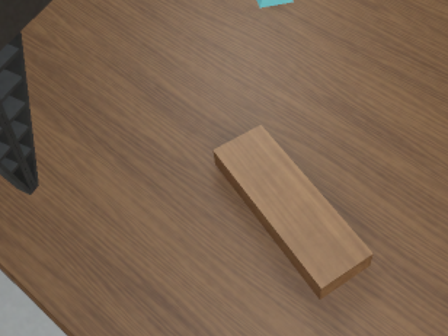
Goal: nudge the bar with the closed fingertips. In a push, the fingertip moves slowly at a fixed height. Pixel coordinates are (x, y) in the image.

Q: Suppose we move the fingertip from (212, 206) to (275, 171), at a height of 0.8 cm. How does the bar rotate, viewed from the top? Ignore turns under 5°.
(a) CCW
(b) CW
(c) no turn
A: b
